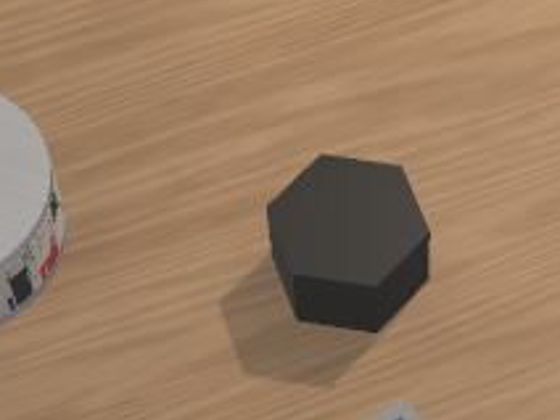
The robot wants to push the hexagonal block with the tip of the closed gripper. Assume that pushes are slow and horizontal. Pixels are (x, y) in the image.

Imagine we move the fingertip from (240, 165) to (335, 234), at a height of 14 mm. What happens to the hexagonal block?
It slides along with almost no turn.
